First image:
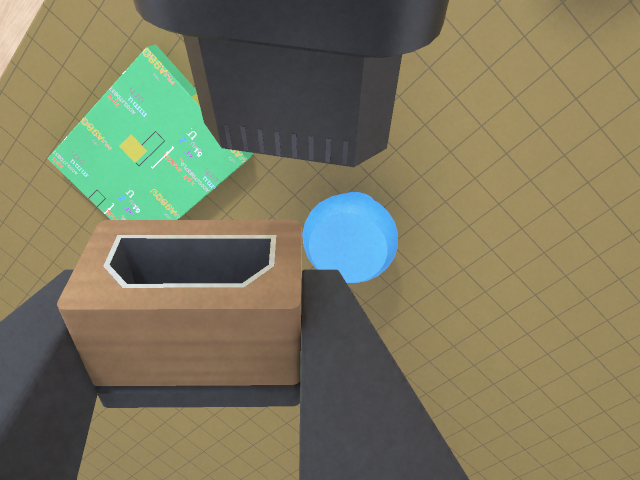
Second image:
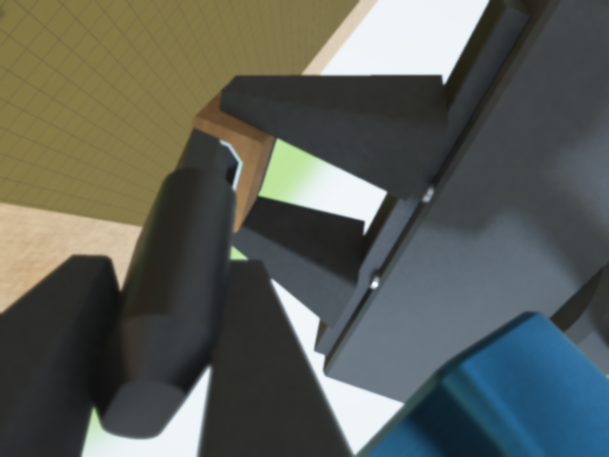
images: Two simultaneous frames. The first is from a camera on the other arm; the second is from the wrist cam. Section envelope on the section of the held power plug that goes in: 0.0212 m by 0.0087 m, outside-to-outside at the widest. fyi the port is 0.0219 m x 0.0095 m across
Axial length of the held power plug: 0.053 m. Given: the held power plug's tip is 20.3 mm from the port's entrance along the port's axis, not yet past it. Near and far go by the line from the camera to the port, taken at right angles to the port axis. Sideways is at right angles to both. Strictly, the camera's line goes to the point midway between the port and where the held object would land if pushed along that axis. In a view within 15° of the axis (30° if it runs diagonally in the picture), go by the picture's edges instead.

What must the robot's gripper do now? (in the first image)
Swing the held power plug's tail end 3.4 degrees right and 15.8 degrees away from the camera, pivoting on its tip. Turn it 11.6 degrees counterclockwise, as seen from its tail end. Move the held power plug 14.6 mm left and 3.0 mm away from the camera. Then slide it straight in.
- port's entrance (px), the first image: (190, 260)
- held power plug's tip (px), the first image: (295, 131)
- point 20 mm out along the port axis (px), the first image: (165, 130)
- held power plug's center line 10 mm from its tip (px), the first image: (292, 56)
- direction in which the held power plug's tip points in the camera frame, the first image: [-0.01, 0.56, 0.83]
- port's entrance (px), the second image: (216, 179)
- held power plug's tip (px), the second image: (196, 173)
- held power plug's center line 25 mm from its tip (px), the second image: (176, 260)
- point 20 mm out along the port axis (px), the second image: (184, 223)
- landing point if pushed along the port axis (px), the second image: (229, 132)
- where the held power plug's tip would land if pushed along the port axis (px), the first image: (297, 262)
